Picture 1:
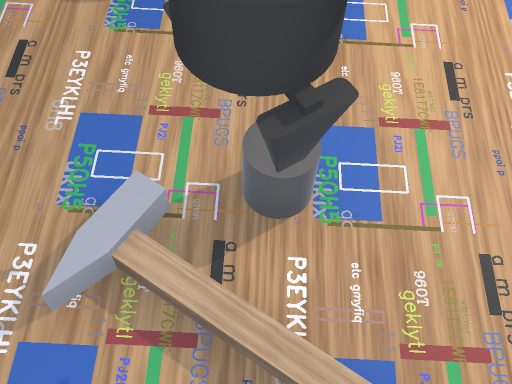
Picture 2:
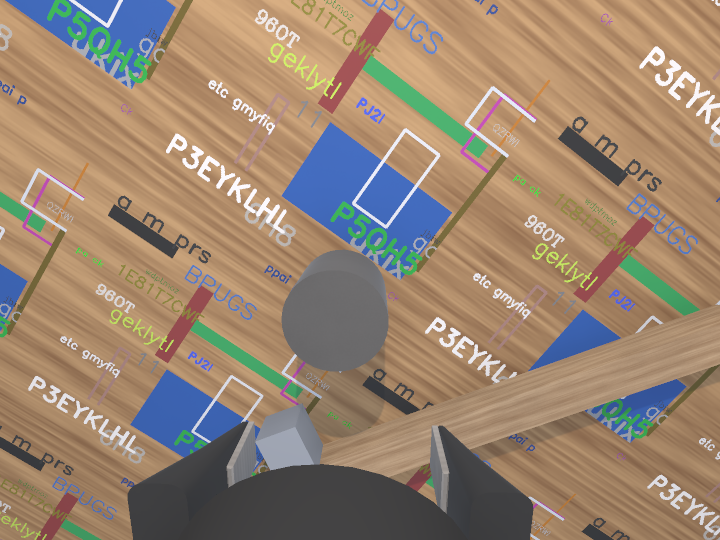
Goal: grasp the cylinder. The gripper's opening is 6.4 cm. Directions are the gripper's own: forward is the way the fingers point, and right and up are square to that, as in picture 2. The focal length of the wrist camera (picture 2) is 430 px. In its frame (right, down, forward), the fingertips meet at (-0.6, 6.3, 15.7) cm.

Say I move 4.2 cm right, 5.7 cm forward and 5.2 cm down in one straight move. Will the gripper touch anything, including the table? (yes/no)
no

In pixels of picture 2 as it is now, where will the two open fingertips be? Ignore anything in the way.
(370, 463) and (493, 466)

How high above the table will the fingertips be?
4.5 cm
